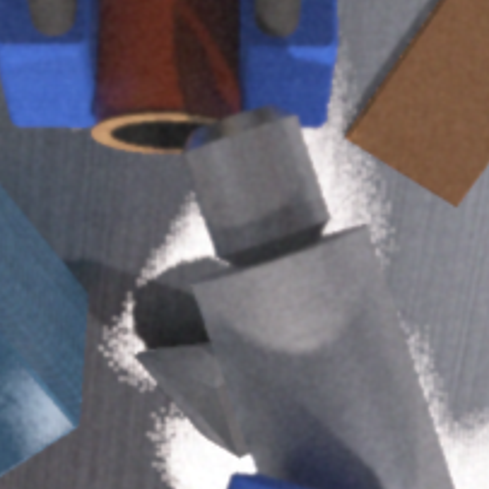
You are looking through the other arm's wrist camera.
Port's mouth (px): x=167, y=134
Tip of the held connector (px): x=232, y=117
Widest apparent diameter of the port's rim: 114 px
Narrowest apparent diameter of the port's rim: 30 px
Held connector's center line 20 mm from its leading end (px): x=298, y=312
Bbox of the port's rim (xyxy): [110, 119, 224, 148]
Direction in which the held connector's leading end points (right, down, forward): [-0.32, -0.95, -0.02]
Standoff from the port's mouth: 2 mm
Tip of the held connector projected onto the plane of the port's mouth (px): x=232, y=100
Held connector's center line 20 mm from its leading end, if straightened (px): x=232, y=322
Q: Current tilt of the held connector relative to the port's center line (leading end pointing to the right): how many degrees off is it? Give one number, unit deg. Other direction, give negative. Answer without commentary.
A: -19
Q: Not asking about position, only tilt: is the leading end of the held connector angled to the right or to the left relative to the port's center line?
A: Left
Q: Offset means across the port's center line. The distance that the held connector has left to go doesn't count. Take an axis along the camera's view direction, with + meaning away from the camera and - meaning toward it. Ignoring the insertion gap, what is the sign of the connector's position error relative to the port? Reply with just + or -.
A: -
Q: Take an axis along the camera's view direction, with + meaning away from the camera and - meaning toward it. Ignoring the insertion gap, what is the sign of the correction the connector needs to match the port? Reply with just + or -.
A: +
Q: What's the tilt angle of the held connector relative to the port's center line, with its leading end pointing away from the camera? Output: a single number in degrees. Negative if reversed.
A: -13
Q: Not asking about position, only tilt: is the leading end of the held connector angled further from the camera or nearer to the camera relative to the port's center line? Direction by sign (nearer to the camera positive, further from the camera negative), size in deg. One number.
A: 13
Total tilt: 23°
